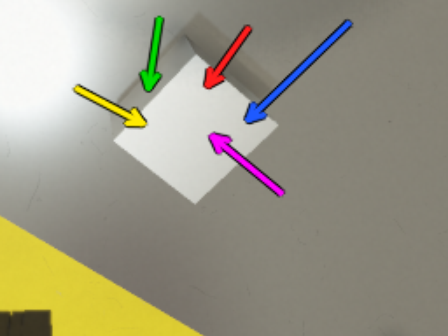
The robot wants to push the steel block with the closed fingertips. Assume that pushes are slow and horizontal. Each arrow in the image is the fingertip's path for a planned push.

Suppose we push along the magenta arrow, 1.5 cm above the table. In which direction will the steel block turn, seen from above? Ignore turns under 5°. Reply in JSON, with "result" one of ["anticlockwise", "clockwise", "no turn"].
{"result": "no turn"}
